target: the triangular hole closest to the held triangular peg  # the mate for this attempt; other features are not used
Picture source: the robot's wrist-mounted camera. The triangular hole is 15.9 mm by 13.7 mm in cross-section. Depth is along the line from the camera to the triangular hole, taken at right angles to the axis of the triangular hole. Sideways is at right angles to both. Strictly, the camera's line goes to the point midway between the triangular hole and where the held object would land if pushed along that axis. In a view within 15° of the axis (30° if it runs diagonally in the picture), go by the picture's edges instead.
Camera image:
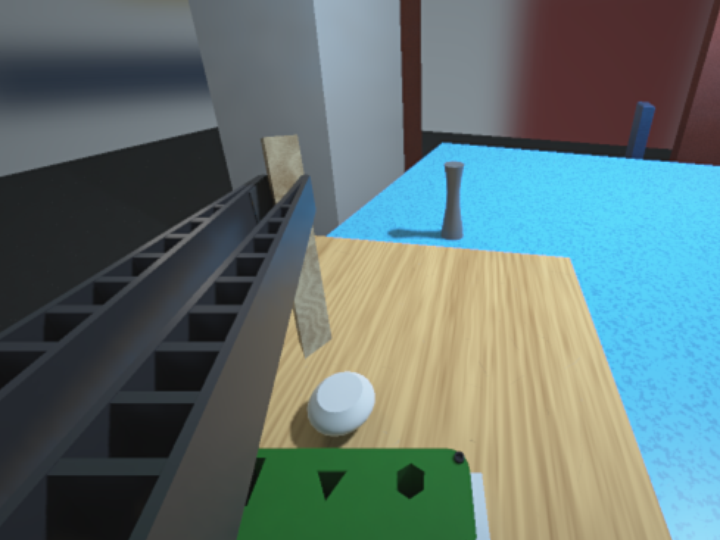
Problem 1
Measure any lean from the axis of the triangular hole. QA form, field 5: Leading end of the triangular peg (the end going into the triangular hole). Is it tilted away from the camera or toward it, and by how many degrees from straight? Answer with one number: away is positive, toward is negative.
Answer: -13°
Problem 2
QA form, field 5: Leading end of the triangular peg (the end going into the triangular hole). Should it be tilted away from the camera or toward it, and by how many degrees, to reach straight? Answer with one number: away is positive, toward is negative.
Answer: 13°
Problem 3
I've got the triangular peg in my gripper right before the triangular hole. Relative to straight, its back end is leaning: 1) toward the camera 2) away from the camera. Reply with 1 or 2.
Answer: 2
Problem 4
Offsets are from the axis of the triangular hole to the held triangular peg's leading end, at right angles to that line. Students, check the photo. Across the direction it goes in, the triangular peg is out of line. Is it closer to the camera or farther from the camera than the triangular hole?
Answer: Farther
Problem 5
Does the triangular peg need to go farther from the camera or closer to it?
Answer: Closer to the camera, by 7 mm.
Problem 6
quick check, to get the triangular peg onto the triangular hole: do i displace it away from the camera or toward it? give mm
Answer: toward the camera, 7 mm
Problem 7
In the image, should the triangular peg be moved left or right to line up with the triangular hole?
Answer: Left
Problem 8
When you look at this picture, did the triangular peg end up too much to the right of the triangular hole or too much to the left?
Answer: right
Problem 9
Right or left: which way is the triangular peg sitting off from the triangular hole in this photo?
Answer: right
